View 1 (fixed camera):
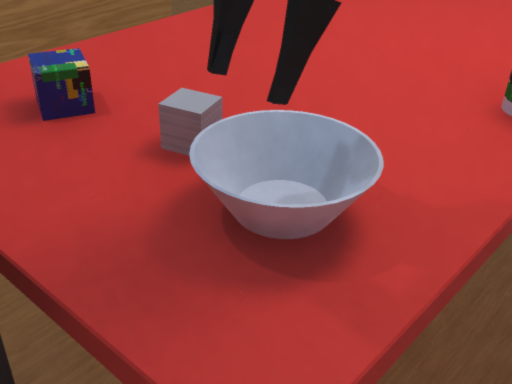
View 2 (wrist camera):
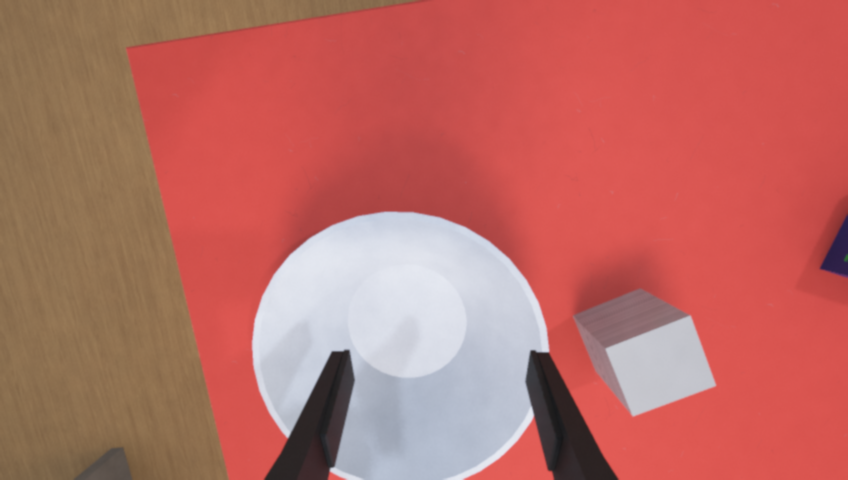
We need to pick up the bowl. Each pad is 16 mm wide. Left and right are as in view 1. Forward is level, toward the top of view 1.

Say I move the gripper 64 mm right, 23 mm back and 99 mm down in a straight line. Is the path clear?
No
